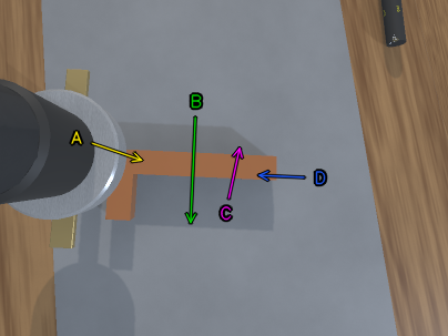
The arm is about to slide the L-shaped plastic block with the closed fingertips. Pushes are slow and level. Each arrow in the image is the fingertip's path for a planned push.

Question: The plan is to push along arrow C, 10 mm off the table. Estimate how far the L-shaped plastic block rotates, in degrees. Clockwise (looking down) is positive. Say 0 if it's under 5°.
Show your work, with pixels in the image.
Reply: The push goes from (228, 198) to (239, 148).
In the image, it goes mostly up.
The center of mass is at (178, 171).
The push's line passes right of the center of mass.
Pushing up, right of the center of mass, turns it counterclockwise.
Answer: -25
